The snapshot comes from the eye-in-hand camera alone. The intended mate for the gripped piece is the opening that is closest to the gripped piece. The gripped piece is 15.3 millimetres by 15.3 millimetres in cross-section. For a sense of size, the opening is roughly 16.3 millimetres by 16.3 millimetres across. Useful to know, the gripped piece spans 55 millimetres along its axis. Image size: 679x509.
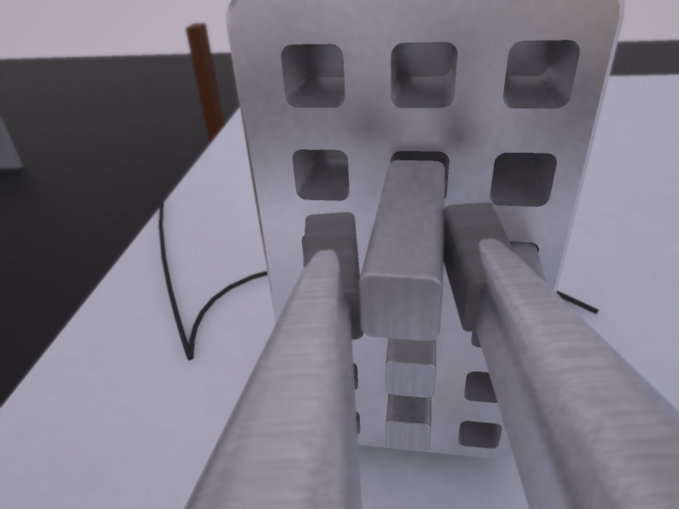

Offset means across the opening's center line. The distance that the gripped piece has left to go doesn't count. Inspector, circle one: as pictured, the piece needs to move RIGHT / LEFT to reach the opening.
Right

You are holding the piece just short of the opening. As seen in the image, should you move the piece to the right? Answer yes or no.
Yes

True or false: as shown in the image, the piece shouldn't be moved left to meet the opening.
True

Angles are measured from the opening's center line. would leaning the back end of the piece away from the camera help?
yes

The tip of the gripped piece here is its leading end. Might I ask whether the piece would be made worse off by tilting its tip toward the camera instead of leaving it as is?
No
